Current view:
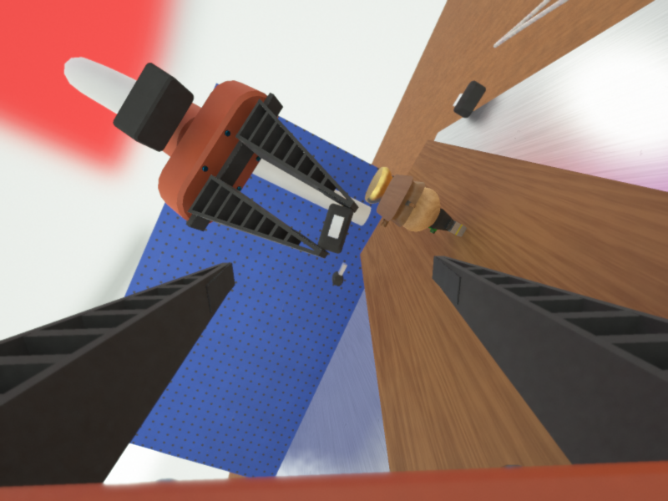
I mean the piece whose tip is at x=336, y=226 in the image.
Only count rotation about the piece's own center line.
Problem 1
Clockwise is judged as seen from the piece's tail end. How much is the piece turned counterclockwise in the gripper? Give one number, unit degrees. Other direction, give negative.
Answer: -16

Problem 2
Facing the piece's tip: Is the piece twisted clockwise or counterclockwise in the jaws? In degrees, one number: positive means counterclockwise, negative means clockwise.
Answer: 16

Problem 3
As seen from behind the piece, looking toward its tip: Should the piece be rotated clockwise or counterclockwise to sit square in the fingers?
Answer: Counterclockwise

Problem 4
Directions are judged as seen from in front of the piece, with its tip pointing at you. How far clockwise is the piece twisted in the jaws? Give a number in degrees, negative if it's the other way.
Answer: -16
